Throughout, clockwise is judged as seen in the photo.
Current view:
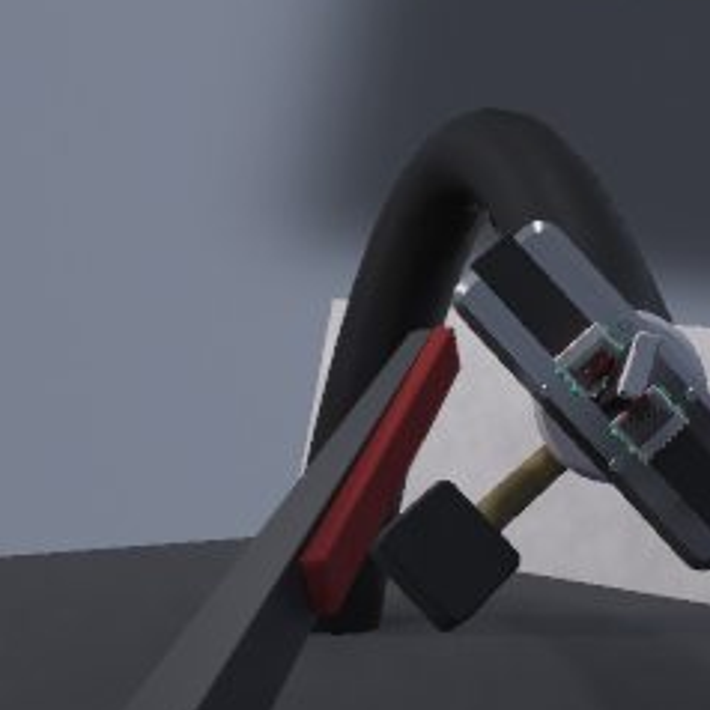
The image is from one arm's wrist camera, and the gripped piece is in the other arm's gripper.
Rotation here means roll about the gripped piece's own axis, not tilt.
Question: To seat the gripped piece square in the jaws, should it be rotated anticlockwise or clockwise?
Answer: Clockwise

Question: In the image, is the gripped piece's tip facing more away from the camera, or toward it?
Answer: Toward
